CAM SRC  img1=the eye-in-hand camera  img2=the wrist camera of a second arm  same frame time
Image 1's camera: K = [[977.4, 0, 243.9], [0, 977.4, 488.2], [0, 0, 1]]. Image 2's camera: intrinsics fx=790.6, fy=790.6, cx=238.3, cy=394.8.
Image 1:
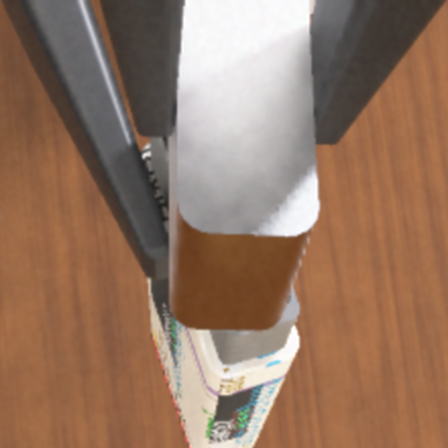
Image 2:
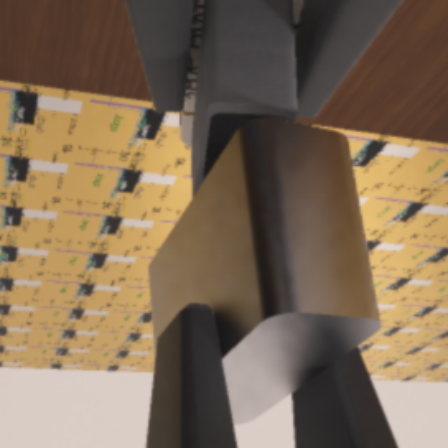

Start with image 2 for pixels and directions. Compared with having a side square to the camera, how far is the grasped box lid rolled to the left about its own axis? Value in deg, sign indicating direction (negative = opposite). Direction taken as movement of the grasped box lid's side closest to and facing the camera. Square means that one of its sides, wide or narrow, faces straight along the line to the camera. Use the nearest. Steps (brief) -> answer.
Across its leading end, its midline runs from [186, 205] to [284, 219]
Square to the camera, that would run from [183, 219] to [290, 205]
So it's rolled about 28° to the right
Answer: -28
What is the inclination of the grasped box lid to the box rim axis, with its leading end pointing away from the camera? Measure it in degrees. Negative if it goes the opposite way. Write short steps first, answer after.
Leading end at [236, 212]
20 mm back along its center line: [251, 334]
If it were straight, that would be at [239, 340]
The difference has a component of 3.8 px nearer to the camera
At about 2.02 px/mm, that's 3.8 / 2.02 = 1.9 mm
Its rear end leans asin(1.9 / 20) = 5° that way, so its leading end points further from the camera
Answer: 5
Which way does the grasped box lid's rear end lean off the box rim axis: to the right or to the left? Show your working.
Leading end at [236, 212]
20 mm back along its center line: [251, 334]
If it were straight, that would be at [239, 340]
The difference has a component of 12.3 px to the right
At about 6.96 px/mm, that's 12.3 / 6.96 = 1.8 mm
Its rear end leans asin(1.8 / 20) = 5° that way, so its leading end points to the left
Answer: Right
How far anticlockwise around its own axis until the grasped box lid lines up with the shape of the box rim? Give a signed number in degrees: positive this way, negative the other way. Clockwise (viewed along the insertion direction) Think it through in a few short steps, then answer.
Across its leading end, its midline runs from [186, 205] to [284, 219]
Matched to the box rim, that would run from [183, 214] to [289, 210]
So it's rolled about 18° clockwise
Answer: 18
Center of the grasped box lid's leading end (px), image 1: [224, 192]
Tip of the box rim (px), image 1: [223, 207]
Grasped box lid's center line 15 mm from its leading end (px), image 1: [234, 129]
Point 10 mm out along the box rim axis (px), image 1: [226, 178]
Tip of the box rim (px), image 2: [237, 178]
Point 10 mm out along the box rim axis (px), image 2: [238, 239]
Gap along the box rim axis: 5.6 mm
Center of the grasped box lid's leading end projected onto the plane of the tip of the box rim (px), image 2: [236, 178]
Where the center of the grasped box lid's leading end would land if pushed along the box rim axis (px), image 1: [222, 208]
